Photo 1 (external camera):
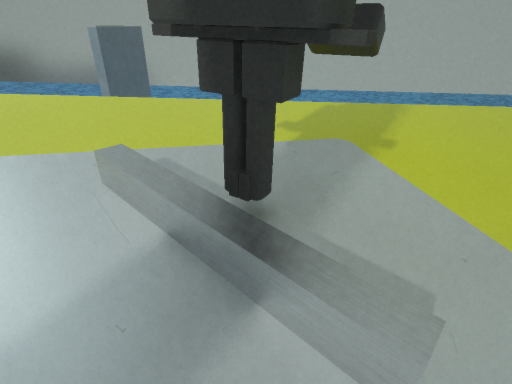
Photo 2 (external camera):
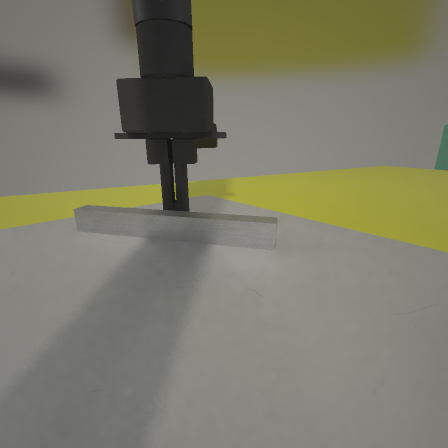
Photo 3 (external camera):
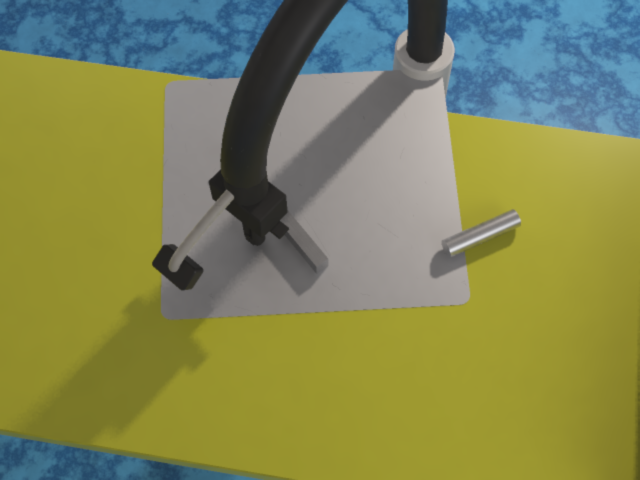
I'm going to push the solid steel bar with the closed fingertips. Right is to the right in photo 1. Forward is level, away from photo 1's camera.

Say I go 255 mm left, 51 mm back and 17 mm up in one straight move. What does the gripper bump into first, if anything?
The solid steel bar
